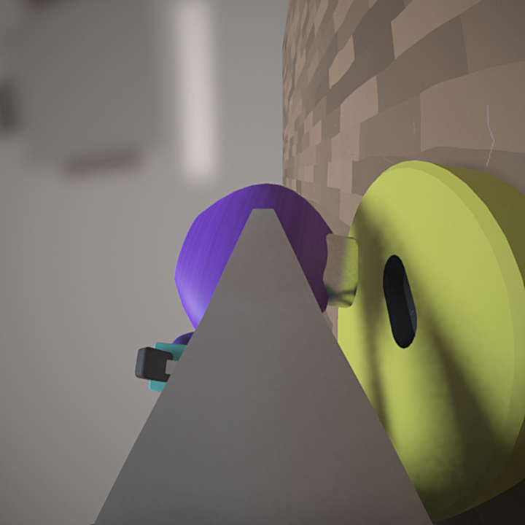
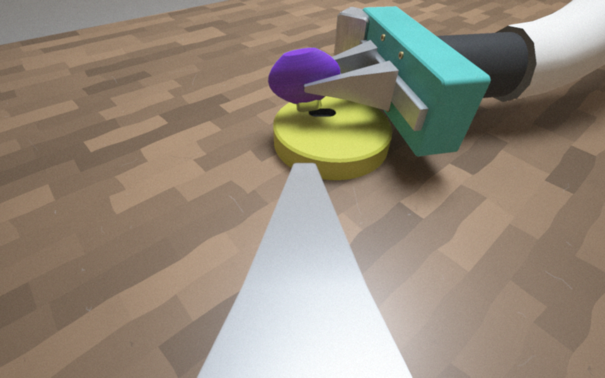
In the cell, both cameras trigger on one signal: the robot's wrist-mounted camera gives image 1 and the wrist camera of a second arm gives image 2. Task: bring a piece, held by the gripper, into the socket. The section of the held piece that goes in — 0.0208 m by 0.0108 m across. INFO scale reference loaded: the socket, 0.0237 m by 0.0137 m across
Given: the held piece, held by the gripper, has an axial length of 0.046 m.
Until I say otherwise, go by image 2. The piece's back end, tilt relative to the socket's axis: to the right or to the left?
Left
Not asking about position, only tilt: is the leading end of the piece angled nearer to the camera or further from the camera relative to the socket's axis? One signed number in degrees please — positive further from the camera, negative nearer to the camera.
1.2
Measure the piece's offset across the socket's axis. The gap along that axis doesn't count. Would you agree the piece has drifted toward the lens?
Yes
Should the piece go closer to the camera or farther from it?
Farther
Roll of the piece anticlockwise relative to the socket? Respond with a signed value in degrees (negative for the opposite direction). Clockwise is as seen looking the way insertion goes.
-0.4
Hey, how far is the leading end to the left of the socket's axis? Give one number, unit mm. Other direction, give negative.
11
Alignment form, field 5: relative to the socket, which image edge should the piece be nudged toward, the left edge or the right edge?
Right edge
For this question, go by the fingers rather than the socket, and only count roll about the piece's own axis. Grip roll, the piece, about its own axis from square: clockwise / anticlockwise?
Clockwise
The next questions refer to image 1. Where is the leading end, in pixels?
x=352, y=272
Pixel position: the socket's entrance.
x=398, y=300
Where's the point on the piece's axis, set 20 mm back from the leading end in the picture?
x=280, y=260
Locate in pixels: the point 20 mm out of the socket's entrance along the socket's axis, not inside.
x=318, y=303
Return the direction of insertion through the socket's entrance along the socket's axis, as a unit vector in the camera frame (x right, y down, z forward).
[1.00, 0.00, 0.00]
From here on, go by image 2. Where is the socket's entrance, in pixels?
x=322, y=112
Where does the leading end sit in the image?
x=309, y=107
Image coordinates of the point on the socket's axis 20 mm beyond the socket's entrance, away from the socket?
x=323, y=90
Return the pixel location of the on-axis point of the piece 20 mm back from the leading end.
x=305, y=85
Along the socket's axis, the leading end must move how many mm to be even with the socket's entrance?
8 mm
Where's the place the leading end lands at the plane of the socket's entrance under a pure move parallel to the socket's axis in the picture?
x=308, y=116
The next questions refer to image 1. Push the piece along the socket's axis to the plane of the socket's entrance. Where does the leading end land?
x=380, y=271
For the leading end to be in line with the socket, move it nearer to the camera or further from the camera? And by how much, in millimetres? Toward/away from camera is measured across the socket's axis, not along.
11 mm nearer
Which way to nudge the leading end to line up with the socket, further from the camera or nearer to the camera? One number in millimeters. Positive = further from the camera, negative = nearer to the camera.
-11
